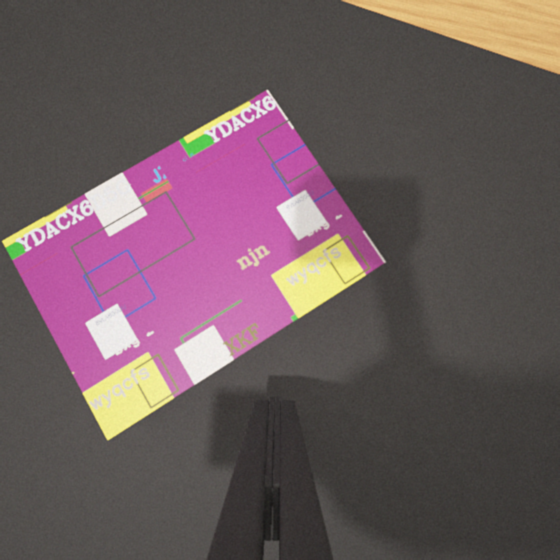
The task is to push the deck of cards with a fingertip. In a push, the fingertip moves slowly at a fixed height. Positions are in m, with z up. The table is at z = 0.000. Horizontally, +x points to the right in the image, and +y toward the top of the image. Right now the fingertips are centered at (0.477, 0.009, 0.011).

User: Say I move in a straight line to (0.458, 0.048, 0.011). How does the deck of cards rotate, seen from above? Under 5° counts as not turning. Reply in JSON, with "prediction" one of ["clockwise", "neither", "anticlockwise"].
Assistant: {"prediction": "neither"}
